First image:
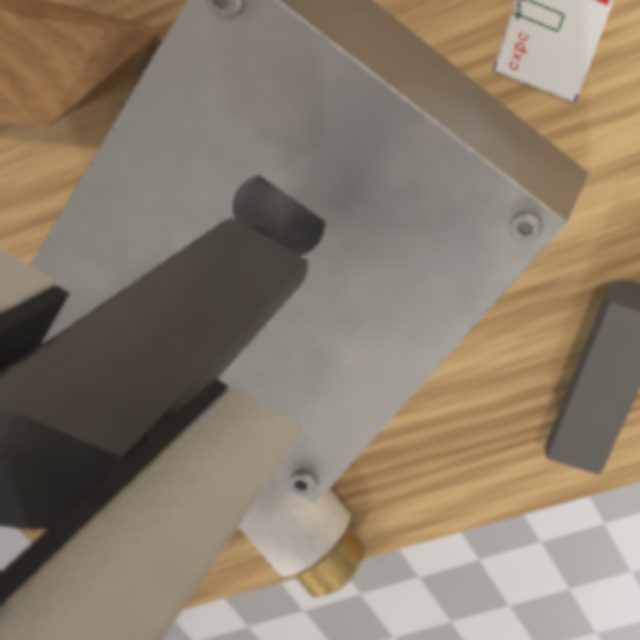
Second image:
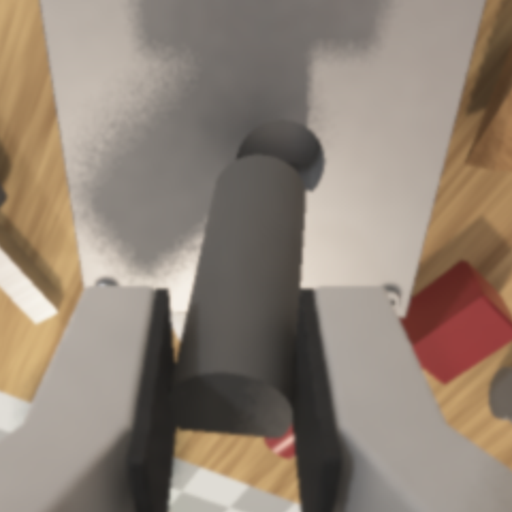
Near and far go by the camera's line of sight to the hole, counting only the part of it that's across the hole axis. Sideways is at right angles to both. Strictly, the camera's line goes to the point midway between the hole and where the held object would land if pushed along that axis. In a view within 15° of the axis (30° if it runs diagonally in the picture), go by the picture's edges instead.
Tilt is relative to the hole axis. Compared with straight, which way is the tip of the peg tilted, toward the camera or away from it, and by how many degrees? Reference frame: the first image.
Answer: Away from the camera, 10°

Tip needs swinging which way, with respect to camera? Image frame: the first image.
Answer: Toward the camera.

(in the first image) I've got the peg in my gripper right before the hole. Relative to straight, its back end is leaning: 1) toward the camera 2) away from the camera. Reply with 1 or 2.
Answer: 1

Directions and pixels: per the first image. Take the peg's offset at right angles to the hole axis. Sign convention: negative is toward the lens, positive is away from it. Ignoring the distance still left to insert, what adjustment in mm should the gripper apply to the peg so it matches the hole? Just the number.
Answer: 1.7

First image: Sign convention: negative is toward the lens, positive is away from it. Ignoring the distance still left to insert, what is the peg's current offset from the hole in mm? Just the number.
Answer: -1.7

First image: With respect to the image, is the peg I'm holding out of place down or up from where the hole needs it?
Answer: down

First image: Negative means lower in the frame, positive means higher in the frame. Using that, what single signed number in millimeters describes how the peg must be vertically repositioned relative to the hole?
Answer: +4.1 mm

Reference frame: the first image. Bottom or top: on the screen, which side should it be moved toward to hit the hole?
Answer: top
